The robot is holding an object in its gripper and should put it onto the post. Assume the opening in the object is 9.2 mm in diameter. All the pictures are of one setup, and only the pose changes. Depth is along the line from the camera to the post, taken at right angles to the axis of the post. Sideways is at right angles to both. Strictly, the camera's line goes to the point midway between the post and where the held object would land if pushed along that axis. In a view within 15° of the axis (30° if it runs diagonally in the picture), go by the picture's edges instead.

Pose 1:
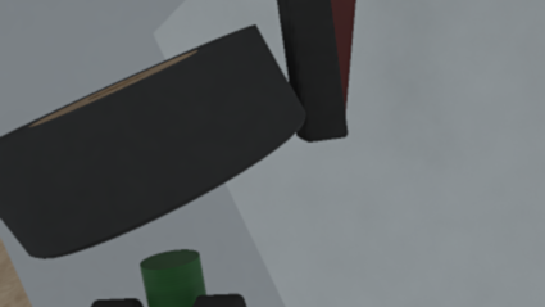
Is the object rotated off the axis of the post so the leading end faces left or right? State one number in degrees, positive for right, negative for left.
21
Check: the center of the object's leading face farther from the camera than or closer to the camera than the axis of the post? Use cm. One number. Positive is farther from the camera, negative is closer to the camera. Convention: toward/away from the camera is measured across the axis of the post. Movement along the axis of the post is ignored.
0.23
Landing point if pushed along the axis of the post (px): [191, 250]

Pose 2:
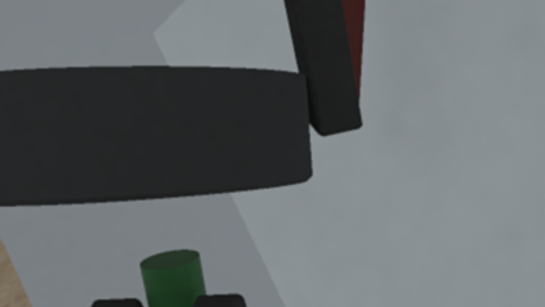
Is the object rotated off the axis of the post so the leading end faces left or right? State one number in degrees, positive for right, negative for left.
-5
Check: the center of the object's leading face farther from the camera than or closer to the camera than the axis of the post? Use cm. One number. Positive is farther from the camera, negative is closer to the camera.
-0.44
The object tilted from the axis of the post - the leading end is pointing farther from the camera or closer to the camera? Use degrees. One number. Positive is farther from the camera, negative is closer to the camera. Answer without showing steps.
-11
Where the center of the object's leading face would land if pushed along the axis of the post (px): [172, 267]

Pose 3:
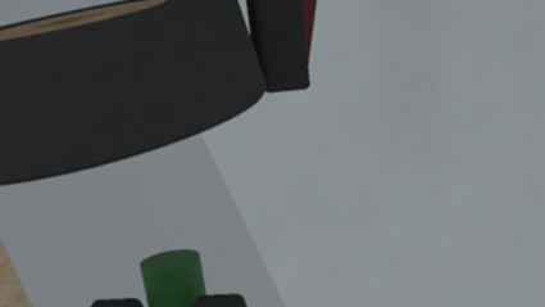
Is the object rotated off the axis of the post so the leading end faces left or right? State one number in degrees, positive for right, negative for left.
10
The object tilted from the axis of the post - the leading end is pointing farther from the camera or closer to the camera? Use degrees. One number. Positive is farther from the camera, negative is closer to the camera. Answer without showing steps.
1
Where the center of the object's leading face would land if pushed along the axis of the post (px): [143, 260]

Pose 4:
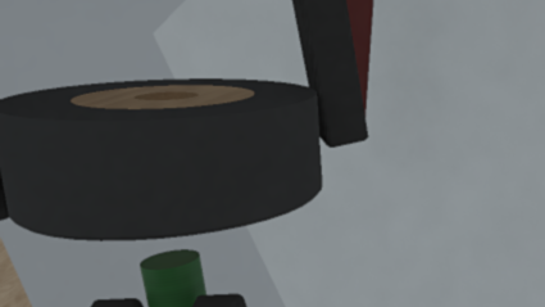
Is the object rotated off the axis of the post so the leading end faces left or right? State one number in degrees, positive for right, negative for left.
-3
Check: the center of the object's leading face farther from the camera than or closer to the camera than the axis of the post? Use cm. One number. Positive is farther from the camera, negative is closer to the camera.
0.36
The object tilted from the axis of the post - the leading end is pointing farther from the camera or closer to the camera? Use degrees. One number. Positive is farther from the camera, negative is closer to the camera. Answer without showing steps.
0
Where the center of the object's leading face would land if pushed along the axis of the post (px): [188, 248]

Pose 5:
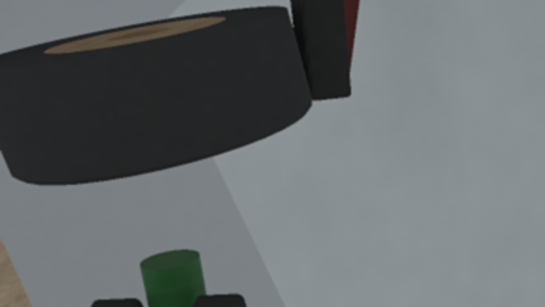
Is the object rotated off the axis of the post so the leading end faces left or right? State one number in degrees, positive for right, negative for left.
8
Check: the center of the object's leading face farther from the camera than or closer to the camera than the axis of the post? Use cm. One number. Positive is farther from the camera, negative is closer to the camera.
0.68
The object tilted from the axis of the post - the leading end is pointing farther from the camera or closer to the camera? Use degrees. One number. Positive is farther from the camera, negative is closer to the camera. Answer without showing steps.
1
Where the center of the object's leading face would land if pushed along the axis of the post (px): [192, 242]
